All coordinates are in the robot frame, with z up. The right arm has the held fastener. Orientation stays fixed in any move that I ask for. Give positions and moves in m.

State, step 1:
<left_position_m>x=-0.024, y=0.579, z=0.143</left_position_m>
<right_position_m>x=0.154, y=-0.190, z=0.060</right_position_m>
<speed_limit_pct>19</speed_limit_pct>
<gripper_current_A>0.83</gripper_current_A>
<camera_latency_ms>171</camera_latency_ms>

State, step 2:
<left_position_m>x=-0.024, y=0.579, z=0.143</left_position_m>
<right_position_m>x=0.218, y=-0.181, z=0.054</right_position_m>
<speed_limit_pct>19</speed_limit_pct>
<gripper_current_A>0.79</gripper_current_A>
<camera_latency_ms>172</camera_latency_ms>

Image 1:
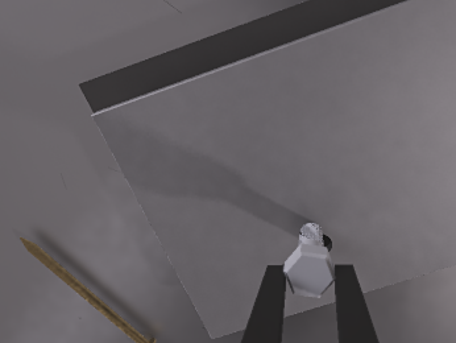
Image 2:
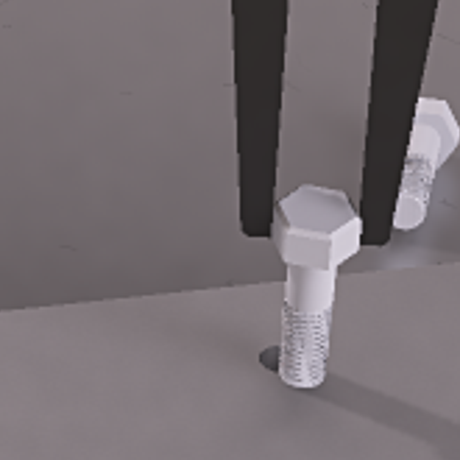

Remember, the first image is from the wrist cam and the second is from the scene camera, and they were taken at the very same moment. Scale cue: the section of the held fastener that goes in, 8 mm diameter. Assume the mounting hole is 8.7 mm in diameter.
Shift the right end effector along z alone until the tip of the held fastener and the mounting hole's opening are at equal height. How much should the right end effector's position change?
x=0.000, y=0.000, z=-0.001

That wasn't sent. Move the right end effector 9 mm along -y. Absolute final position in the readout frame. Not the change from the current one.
x=0.218, y=-0.190, z=0.054
